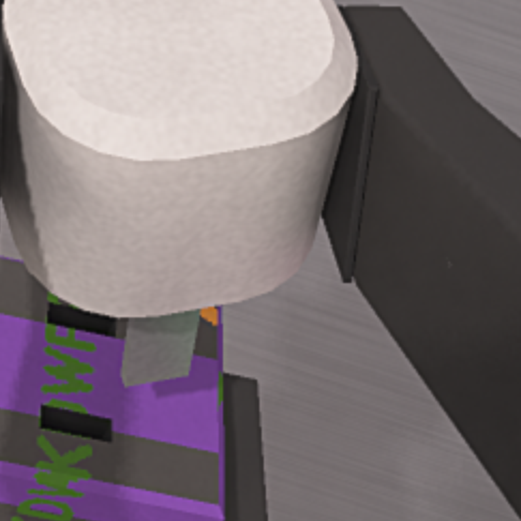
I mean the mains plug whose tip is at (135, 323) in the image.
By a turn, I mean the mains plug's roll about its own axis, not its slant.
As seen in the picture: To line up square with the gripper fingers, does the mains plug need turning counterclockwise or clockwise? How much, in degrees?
Clockwise, 14°
